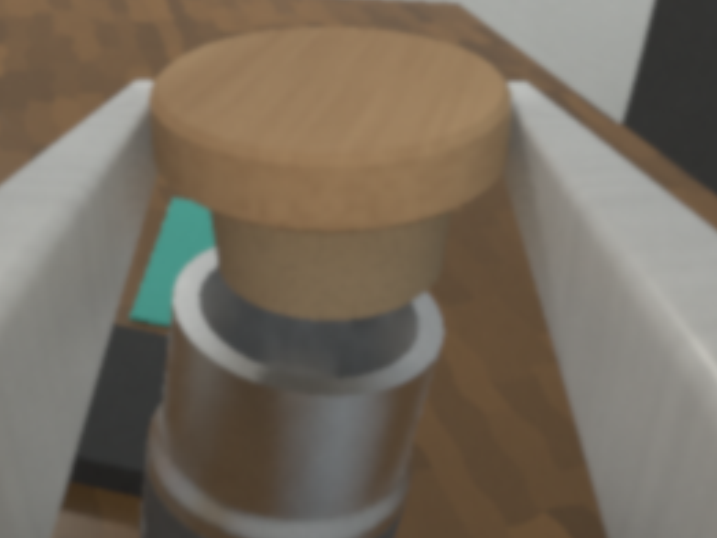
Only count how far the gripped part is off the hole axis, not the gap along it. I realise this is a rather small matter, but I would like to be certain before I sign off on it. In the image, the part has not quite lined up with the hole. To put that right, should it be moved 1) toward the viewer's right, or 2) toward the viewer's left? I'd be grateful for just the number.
2

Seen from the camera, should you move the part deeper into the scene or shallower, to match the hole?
Deeper

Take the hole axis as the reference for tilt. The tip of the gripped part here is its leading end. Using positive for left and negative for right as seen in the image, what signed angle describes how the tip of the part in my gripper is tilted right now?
-9.2°

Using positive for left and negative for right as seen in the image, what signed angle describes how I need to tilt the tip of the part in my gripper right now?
9.2°
